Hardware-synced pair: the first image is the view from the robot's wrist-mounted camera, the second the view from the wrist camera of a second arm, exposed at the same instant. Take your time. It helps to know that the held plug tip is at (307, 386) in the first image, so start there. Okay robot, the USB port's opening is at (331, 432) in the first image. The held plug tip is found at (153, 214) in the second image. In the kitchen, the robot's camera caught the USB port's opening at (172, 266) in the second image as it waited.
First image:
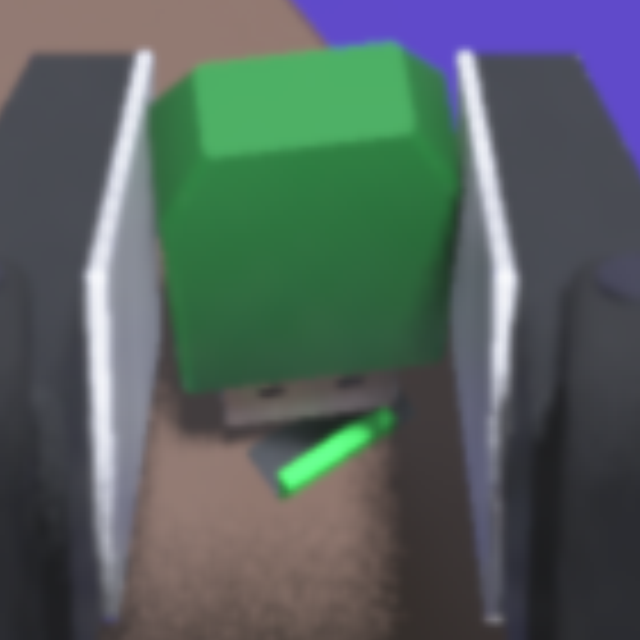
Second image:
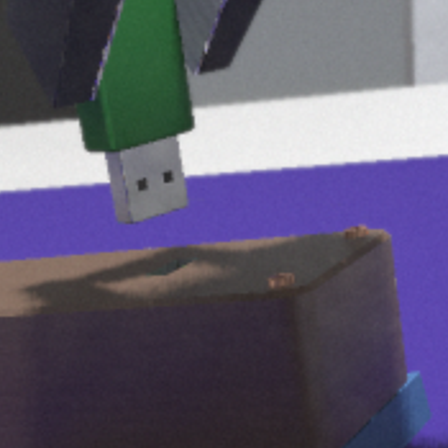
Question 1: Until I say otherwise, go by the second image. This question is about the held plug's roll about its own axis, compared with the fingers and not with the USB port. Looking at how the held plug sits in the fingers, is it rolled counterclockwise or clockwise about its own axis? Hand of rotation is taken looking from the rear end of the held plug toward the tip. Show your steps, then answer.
Across its tip, its midline runs from (124, 223) to (181, 205)
Square in the fingers, that would run from (121, 223) to (184, 205)
So it's rolled about 8° counterclockwise
Answer: counterclockwise
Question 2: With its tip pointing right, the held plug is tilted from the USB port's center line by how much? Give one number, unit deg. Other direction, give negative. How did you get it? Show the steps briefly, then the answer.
Tip at (153, 214)
20 mm back along its center line: (131, 91)
If it were straight, that would be at (132, 90)
The difference has a component of 0.3 px left
At about 6.22 px/mm, that's 0.3 / 6.22 = 0.0 mm
Its rear end leans asin(0.0 / 20) = 0° that way
Answer: 0
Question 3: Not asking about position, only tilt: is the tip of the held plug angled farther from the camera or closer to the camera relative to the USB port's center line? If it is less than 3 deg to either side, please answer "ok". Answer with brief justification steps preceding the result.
If it were straight, the held plug would be seen about 82° from end-on
It's seen about 80° from end-on
Its rear end leans 82 - 80 = 2° closer to the camera, so its tip points farther from the camera
Answer: ok
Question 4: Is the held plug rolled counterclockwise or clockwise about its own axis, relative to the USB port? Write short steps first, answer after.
Across its tip, its midline runs from (124, 223) to (181, 205)
Matched to the USB port, that would run from (136, 223) to (169, 205)
So it's rolled about 27° clockwise
Answer: clockwise
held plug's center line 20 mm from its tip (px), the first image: (305, 269)
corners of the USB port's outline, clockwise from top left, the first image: (244, 451), (380, 364), (418, 414), (281, 503)
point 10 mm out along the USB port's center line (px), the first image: (335, 378)
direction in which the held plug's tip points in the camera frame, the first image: [0.00, 0.46, 0.89]
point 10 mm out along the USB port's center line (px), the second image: (162, 207)
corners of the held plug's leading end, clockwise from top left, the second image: (116, 223), (174, 205), (190, 206), (131, 224)
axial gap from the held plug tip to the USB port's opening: 9.3 mm
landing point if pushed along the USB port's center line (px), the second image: (162, 269)
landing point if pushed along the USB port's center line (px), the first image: (305, 437)
